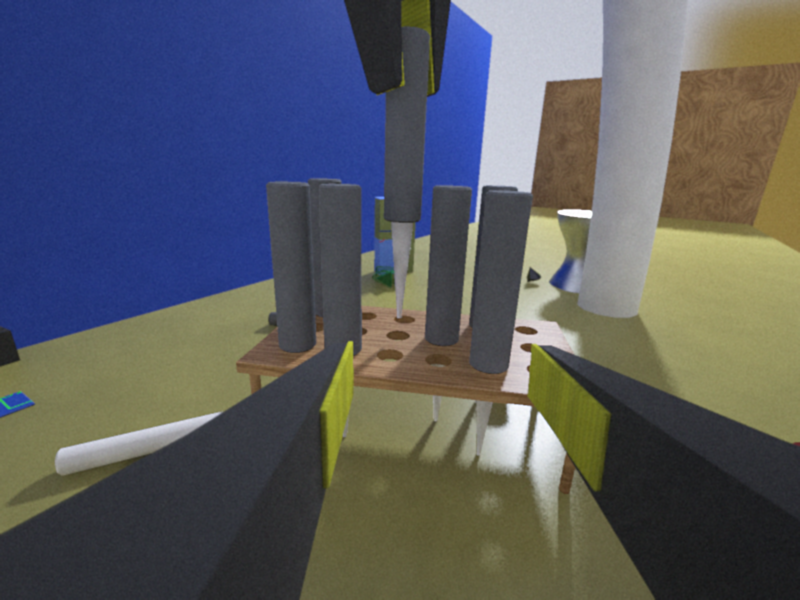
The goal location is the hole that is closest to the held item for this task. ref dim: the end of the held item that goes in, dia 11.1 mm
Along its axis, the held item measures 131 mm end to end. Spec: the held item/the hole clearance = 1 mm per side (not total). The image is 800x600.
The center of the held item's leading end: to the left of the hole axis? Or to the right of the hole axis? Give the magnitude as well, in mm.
0.3 mm right

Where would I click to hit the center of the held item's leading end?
(399,317)

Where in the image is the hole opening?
(398,335)

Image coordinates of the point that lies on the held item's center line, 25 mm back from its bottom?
(400,272)

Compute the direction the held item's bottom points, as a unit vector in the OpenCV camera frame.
[-0.03, 0.94, 0.33]

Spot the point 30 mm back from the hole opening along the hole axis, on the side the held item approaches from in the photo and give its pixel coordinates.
(399,283)

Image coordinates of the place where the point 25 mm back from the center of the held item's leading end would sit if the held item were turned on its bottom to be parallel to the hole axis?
(400,272)

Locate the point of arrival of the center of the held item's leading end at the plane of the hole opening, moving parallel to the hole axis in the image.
(398,335)
